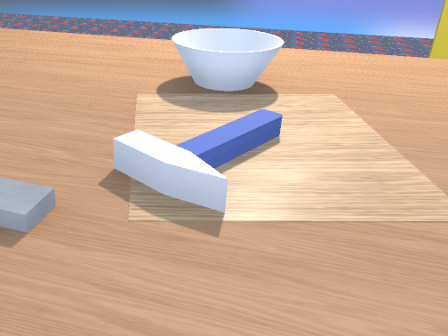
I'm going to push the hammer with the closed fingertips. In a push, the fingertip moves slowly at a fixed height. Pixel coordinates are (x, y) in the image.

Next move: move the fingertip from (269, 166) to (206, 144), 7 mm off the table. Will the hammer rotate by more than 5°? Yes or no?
Yes
